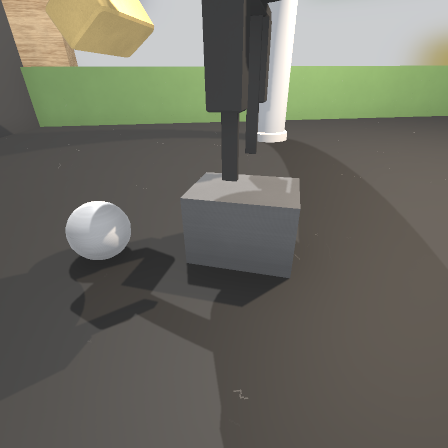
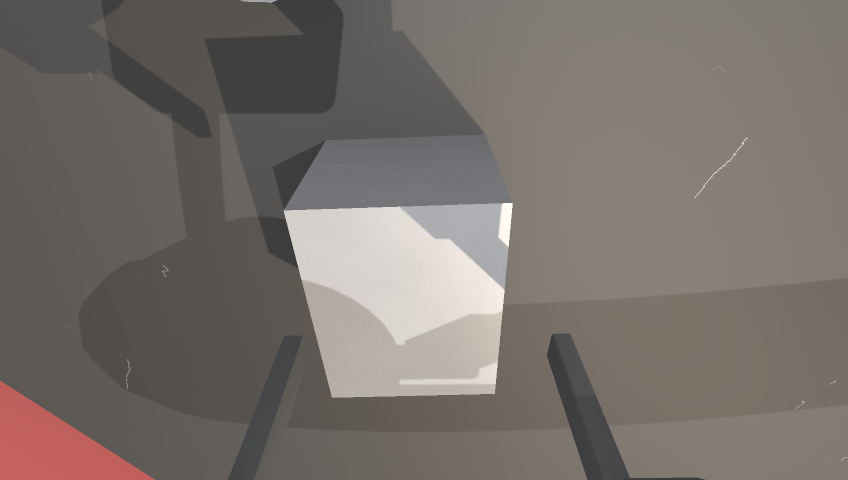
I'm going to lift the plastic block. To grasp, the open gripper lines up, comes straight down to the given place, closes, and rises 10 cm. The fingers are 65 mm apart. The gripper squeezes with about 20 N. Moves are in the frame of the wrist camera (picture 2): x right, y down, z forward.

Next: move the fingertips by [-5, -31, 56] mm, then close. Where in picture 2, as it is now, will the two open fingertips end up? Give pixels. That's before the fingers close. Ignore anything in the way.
[333, 234] and [492, 232]

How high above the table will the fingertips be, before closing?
3 mm

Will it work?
Yes.
